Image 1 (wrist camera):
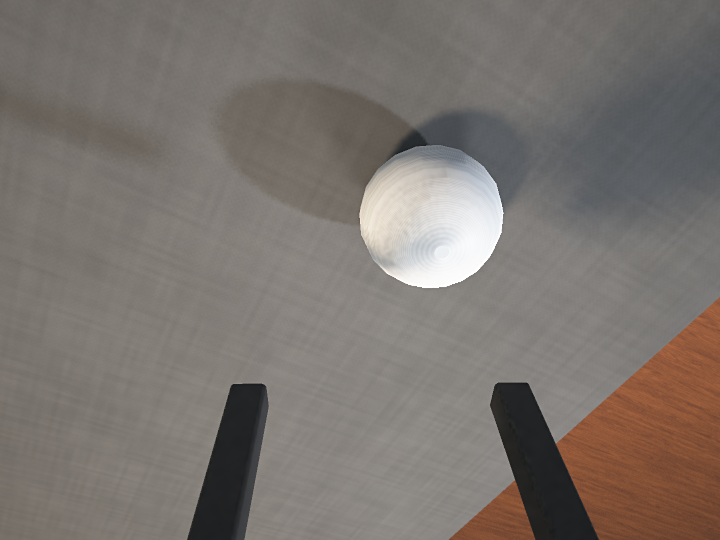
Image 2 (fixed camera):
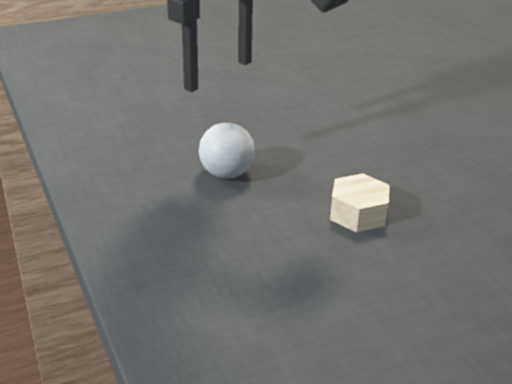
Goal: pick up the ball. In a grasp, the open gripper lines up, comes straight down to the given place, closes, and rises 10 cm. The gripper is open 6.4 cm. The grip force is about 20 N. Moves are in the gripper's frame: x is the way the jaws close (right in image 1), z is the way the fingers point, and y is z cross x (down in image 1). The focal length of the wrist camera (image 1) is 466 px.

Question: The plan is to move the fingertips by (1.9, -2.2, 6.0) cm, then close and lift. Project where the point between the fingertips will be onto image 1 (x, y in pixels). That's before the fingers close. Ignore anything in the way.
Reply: (424, 231)

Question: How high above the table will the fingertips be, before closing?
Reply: 2.5 cm

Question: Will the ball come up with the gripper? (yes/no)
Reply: yes
